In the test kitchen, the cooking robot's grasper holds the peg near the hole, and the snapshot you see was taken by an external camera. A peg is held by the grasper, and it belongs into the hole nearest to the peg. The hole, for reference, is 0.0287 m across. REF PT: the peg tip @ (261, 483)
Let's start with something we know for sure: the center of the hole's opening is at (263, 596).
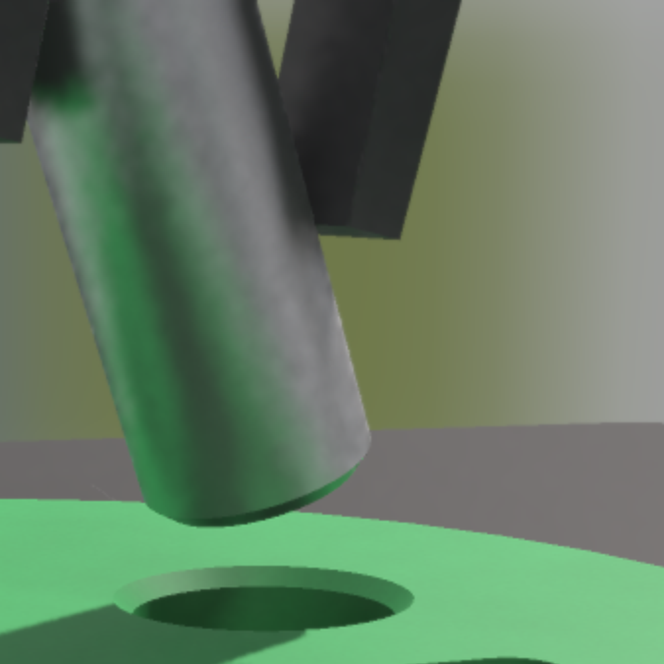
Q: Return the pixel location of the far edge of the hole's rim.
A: (263, 569)
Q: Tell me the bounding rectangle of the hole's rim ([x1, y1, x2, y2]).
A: [132, 569, 395, 626]
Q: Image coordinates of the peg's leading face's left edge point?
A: (166, 506)
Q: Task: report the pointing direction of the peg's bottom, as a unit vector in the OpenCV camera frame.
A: [0.24, 0.87, 0.44]
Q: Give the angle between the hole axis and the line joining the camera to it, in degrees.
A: 77 deg
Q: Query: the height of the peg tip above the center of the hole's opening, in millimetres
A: 12.7 mm
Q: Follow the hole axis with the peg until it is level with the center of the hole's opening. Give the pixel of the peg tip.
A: (261, 599)
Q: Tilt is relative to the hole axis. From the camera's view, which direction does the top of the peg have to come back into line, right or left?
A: Right
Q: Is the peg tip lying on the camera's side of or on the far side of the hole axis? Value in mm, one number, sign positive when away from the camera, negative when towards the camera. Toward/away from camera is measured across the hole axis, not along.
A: -1.4
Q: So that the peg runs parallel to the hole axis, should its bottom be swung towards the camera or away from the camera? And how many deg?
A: towards, 11 deg
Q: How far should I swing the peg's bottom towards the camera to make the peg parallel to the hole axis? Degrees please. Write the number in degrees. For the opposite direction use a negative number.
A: 11
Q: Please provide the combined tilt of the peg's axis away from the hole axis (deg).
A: 19 deg
